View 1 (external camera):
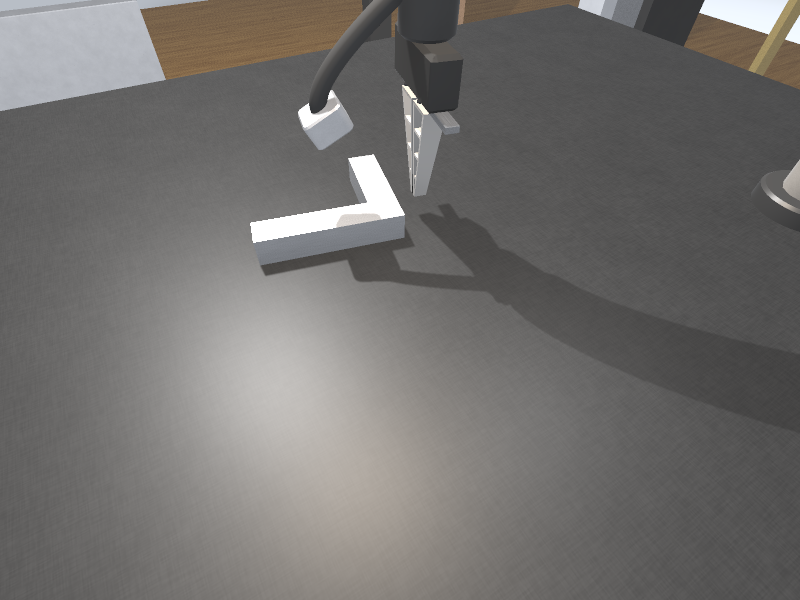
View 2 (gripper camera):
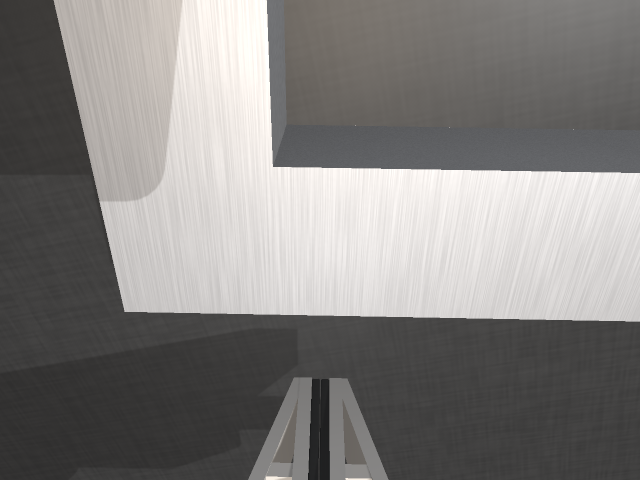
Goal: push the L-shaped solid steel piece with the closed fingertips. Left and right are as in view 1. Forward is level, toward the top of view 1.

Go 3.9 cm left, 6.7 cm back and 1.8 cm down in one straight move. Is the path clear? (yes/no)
no
